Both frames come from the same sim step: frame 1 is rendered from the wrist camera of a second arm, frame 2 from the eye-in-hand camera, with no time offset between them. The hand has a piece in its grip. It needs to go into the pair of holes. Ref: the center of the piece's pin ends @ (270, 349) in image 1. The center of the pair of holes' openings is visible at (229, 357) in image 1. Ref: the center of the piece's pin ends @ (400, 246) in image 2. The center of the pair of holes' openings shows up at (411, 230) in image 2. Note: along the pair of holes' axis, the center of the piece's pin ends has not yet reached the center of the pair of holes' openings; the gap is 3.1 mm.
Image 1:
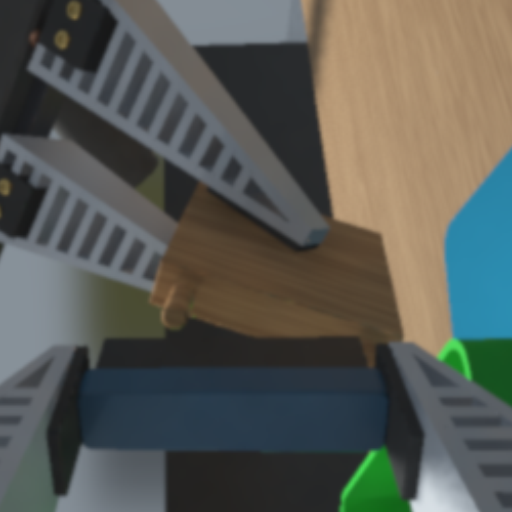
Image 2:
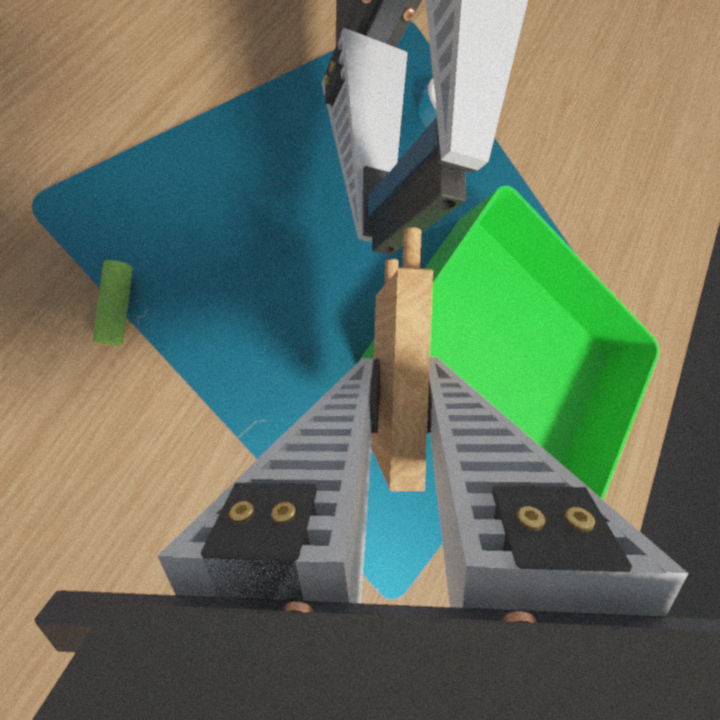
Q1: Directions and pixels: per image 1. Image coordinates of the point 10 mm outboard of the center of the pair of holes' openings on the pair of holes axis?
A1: (229, 334)

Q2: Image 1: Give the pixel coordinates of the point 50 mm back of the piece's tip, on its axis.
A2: (280, 261)

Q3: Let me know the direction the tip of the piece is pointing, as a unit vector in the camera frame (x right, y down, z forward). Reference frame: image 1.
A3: [-0.19, 0.45, -0.87]

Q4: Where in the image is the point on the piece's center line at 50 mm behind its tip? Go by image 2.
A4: (395, 380)

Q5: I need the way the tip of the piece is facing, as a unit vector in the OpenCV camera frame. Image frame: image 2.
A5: [0.03, -1.00, -0.01]

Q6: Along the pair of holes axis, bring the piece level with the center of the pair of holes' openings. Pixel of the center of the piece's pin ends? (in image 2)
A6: (400, 238)

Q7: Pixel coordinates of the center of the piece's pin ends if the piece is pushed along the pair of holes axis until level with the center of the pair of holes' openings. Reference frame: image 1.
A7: (271, 356)

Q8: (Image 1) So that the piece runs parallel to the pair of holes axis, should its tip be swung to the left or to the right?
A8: right

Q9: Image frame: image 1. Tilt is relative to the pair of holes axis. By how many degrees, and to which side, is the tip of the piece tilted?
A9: 6° to the left

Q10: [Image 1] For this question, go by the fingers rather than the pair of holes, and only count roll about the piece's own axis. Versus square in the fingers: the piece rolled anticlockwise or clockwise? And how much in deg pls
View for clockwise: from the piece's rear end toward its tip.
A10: clockwise, 10°

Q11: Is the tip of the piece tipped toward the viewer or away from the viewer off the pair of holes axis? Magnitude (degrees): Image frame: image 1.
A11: toward, 1°

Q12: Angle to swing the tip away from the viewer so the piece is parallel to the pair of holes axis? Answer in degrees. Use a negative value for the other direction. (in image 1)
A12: 1

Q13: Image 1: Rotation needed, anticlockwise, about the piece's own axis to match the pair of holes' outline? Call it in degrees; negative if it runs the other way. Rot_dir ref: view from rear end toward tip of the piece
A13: -18

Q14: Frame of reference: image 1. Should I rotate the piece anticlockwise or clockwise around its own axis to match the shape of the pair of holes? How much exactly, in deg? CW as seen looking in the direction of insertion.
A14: clockwise, 18°

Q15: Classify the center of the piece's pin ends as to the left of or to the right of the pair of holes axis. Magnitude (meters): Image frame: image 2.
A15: left, 0.004 m

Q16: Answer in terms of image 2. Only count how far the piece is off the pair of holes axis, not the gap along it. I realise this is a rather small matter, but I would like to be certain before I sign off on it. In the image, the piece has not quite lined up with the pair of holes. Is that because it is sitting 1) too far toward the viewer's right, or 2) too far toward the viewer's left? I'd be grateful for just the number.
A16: 2

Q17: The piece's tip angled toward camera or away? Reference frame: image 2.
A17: toward

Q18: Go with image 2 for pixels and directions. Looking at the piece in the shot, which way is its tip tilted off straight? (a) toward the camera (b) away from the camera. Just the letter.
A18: a
